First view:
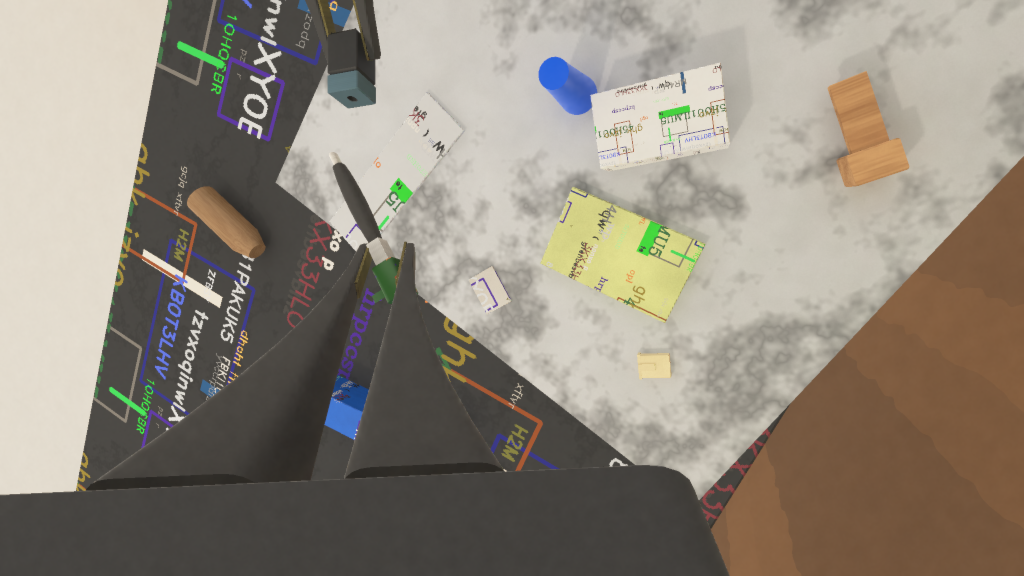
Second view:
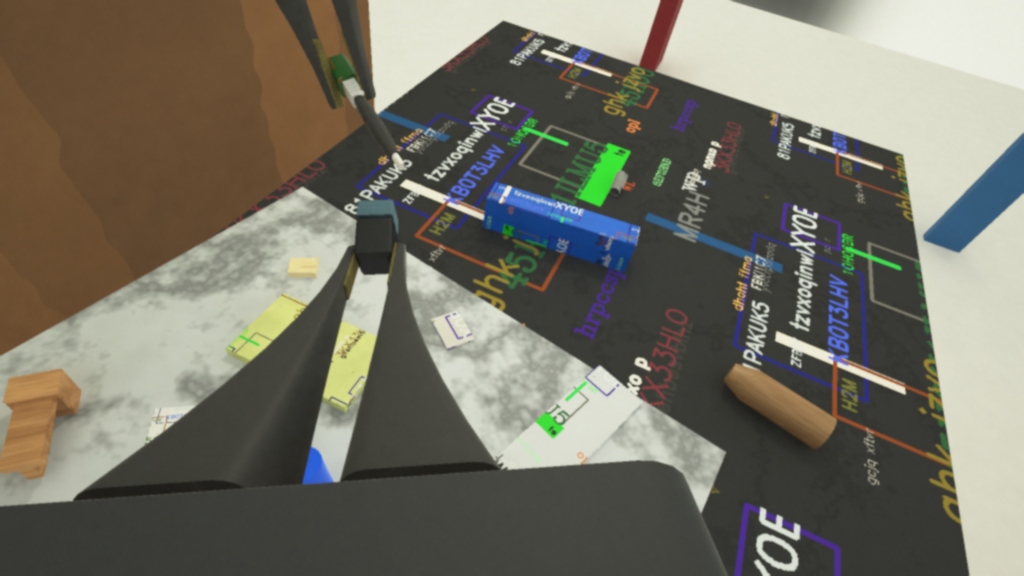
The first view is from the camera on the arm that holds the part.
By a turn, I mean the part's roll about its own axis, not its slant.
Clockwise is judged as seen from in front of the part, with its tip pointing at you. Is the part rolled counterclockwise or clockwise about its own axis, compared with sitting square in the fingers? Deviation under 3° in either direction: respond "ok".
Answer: Clockwise
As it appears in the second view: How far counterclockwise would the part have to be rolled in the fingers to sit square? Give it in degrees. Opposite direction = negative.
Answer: +21
